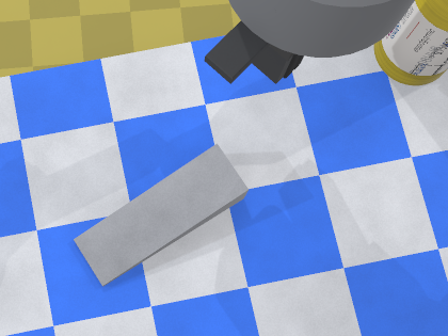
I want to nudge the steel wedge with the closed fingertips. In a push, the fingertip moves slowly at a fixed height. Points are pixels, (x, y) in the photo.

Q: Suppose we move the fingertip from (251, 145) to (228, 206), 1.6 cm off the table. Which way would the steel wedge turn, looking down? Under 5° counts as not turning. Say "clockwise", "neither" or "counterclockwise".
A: clockwise
